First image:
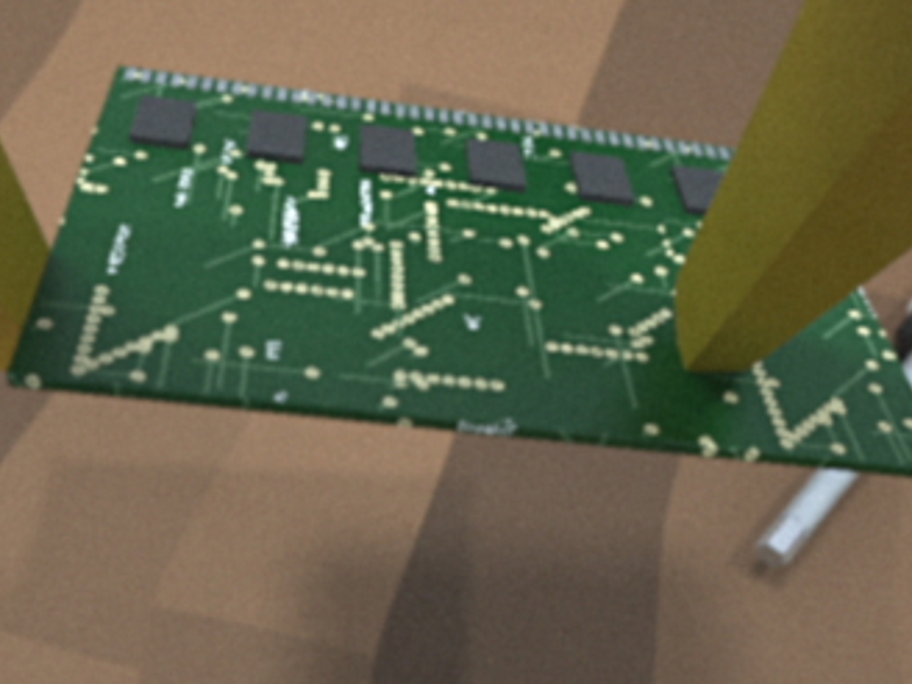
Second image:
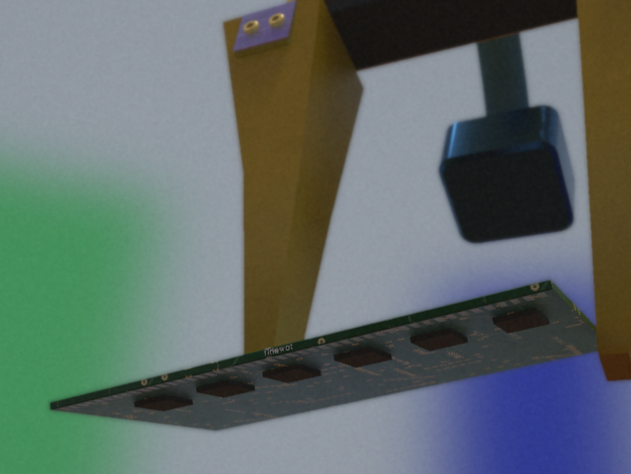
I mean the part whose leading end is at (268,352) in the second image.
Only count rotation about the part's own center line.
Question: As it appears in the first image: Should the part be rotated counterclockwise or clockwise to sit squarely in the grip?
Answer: counterclockwise
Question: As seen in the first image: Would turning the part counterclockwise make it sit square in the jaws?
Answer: yes
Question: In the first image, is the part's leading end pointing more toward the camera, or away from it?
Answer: away
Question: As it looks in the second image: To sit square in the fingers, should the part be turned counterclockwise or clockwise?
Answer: clockwise
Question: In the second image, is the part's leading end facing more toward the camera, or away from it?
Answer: toward
